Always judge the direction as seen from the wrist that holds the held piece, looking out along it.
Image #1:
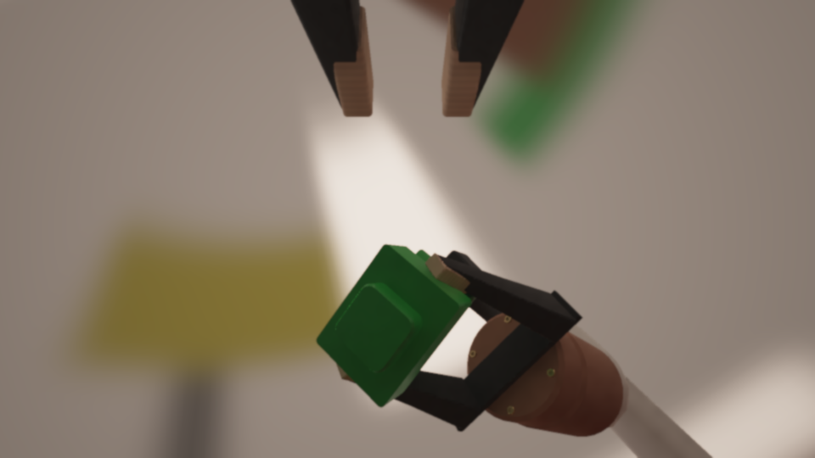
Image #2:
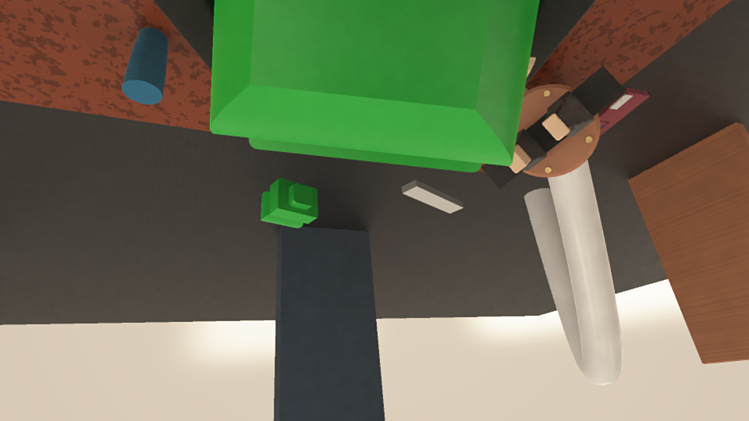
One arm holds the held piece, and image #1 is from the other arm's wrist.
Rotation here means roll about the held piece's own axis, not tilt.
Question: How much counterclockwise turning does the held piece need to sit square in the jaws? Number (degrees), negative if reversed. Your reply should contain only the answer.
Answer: 6
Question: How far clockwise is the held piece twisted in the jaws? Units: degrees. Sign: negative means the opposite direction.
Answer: 6
